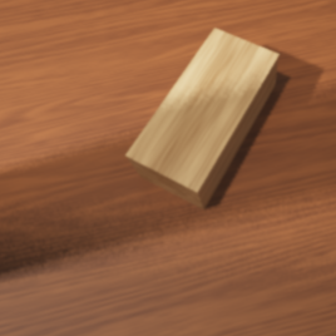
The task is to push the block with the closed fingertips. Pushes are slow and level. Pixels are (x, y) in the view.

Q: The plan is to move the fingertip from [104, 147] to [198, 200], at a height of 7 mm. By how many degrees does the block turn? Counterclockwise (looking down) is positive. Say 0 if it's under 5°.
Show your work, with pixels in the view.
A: In the view, it goes mostly right.
The center of mass is at [209, 116]. Projected to the push's height, it's at [210, 122].
The push's line passes below the center of mass.
Pushing right, below the center of mass, turns it counterclockwise.
Answer: 49
